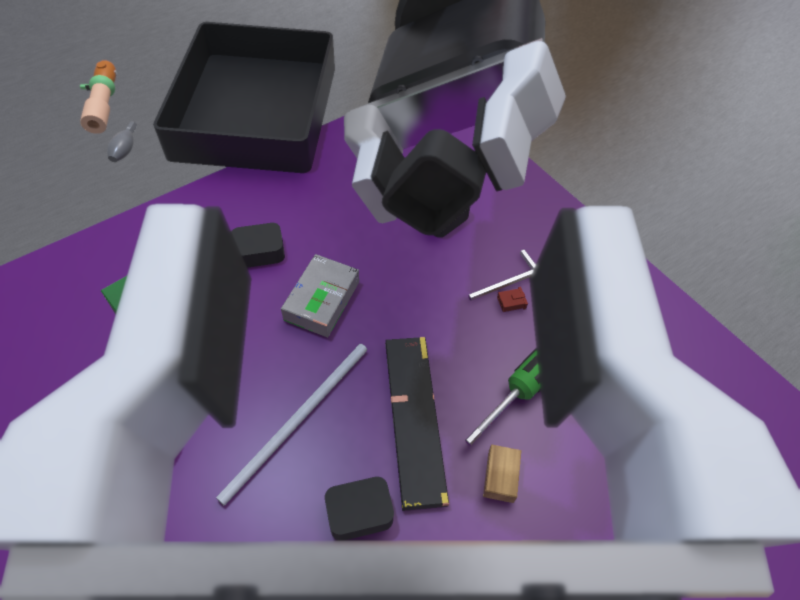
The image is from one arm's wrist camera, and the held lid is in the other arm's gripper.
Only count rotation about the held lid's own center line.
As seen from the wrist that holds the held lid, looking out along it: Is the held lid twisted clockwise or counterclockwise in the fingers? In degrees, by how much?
Clockwise, 30°
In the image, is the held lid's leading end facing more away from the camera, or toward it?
Toward
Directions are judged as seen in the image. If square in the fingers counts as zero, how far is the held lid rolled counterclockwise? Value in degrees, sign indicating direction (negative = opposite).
30
